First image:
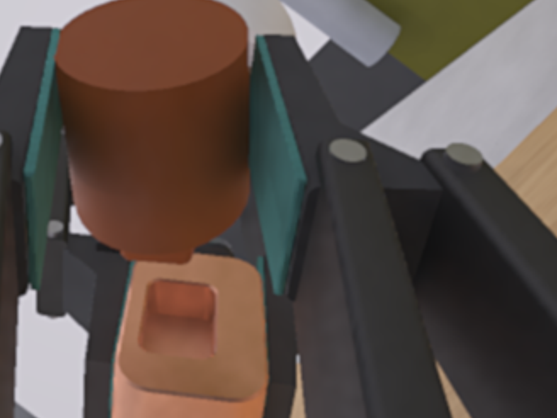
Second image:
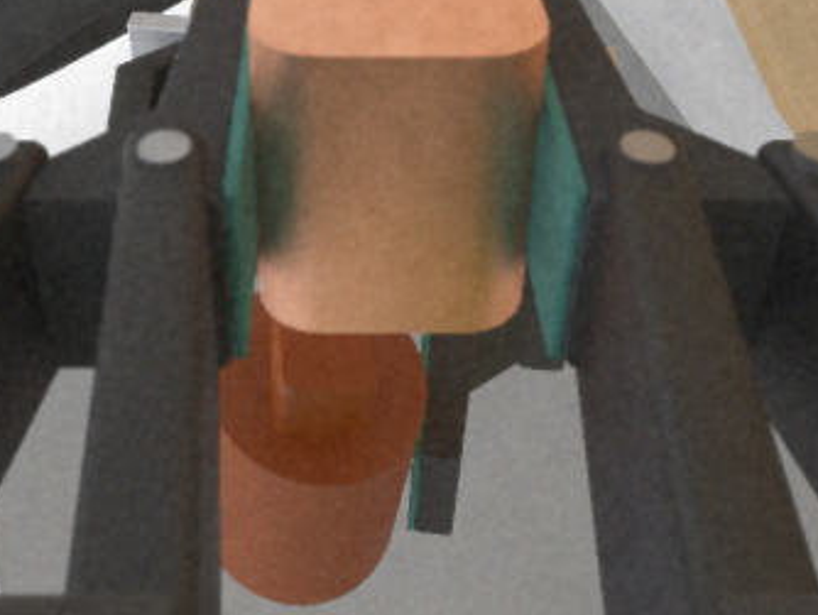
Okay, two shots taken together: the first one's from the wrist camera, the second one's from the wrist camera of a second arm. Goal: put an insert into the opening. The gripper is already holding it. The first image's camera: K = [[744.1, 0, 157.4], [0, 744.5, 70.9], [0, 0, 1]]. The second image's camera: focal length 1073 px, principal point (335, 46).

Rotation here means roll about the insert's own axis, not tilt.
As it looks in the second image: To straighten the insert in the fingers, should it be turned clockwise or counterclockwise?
clockwise
